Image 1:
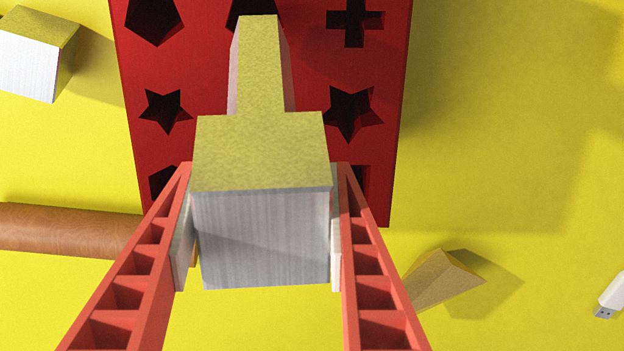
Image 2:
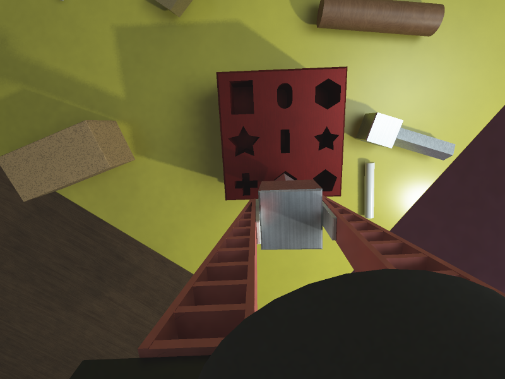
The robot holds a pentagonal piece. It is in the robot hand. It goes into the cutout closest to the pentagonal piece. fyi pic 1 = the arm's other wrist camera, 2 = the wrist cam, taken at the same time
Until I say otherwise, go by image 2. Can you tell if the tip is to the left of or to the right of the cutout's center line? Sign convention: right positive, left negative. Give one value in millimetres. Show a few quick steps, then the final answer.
Tip at (284, 185), cutout at (285, 183)
Gap along the axis ≈ 17.2 mm
Pushed straight in, it lands at (282, 181)
Its miss has a component of 3.0 px left
Scale that way ≈ 0.96 px/mm
Offset = 3.0 / 0.96 = 3.1 mm
=> -3.1

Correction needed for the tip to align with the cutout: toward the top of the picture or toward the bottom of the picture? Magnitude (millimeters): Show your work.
Tip at (284, 185), cutout at (285, 183)
Gap along the axis ≈ 17.2 mm
Pushed straight in, it lands at (282, 181)
Its miss has a component of 1.4 px toward the top of the picture
Scale that way ≈ 0.94 px/mm
Offset = 1.4 / 0.94 = 1.5 mm
=> 1.5 mm down

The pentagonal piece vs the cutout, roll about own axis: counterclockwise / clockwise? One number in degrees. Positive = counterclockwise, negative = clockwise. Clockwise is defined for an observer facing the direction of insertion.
1

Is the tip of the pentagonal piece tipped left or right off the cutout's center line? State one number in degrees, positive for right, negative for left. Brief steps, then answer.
Tip at (284, 185)
50 mm back along its center line: (286, 196)
If it were straight, that would be at (291, 200)
The difference has a component of 5.0 px left
At about 1.28 px/mm, that's 5.0 / 1.28 = 3.9 mm
Its back end leans asin(3.9 / 50) = 4° that way, so its tip points right
=> 4

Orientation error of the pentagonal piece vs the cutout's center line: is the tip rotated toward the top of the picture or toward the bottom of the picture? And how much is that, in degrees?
4° down

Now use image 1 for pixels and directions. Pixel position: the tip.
(259, 38)

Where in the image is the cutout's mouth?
(254, 18)

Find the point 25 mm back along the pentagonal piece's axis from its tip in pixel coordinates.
(260, 70)

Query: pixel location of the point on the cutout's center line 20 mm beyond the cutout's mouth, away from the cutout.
(250, 37)

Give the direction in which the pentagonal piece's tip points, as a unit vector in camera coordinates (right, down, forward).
[-0.07, -0.62, 0.78]

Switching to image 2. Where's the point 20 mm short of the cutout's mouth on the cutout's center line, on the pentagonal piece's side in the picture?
(287, 187)

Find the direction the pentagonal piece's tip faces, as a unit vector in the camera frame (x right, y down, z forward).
[0.08, -0.19, 0.98]

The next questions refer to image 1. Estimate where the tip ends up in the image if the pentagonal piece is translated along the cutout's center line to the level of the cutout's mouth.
(262, 22)
